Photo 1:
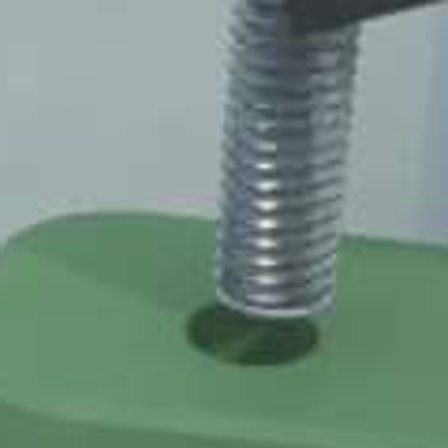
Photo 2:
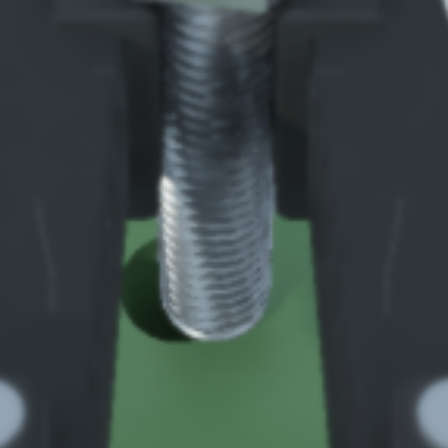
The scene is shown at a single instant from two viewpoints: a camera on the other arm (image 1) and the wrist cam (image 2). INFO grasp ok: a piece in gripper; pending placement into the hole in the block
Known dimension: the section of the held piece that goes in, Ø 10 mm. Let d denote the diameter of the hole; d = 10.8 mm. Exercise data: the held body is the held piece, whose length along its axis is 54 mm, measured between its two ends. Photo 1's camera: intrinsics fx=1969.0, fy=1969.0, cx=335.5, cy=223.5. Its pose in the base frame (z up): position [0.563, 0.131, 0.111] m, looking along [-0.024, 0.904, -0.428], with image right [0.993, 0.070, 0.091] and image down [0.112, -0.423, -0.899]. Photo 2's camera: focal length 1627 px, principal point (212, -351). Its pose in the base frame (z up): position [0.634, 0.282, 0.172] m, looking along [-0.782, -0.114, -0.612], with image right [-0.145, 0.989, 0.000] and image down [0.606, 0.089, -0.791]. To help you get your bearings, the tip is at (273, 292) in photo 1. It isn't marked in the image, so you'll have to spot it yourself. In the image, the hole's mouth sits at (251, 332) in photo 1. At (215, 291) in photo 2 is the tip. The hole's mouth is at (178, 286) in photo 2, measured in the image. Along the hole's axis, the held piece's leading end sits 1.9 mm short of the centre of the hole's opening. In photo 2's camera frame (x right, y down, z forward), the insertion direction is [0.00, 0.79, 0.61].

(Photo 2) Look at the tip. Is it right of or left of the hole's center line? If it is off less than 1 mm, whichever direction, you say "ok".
right

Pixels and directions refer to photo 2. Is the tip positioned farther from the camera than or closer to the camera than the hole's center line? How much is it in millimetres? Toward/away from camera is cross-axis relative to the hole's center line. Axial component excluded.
2 mm closer

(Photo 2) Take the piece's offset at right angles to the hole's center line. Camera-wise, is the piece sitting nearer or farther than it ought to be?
nearer

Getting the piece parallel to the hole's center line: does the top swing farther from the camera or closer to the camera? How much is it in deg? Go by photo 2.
0°
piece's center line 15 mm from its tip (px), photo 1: (288, 119)
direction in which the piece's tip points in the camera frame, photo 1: [-0.09, 0.90, 0.43]
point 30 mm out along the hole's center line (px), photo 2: (174, 77)
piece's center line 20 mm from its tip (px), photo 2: (215, 156)
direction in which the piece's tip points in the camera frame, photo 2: [0.00, 0.79, 0.61]
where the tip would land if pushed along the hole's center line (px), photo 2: (215, 303)
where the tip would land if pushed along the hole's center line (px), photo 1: (271, 313)
